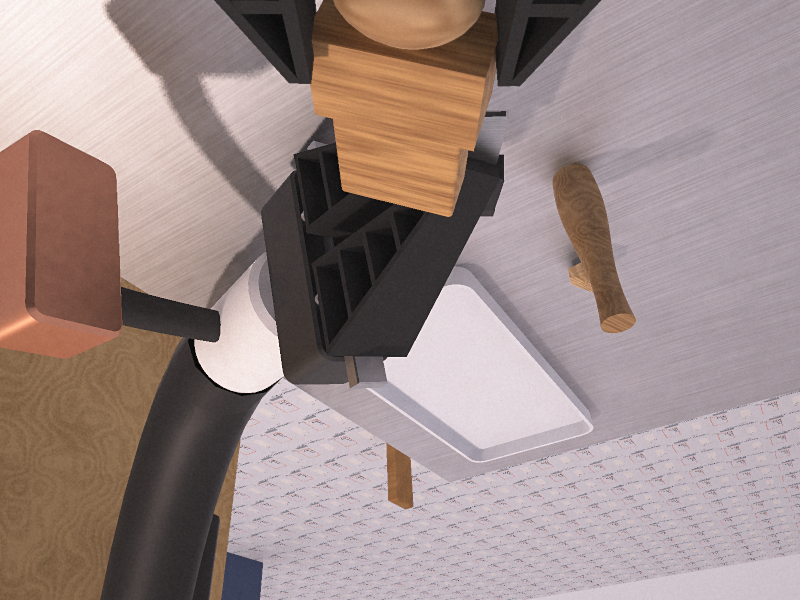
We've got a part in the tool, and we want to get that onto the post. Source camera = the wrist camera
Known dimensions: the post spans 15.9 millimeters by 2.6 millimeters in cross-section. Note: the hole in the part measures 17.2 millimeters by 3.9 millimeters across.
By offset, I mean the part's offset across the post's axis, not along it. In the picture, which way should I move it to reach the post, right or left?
right
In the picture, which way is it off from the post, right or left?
left
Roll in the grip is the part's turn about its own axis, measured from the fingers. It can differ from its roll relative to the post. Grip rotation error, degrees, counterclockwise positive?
-16.0°
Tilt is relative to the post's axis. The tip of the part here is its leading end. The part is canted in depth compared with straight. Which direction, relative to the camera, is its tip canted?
Toward the camera
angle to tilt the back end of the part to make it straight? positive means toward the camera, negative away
+20.8°
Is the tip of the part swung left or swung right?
It's swung left.
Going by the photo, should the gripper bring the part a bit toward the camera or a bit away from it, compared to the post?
A bit away from the camera, 17.4 mm.
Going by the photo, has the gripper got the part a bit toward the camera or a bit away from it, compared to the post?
A bit toward the camera, 17.4 mm.
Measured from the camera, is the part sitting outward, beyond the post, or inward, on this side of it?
Inward
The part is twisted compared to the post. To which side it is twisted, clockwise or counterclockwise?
Clockwise
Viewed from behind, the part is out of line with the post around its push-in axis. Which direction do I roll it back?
Counterclockwise
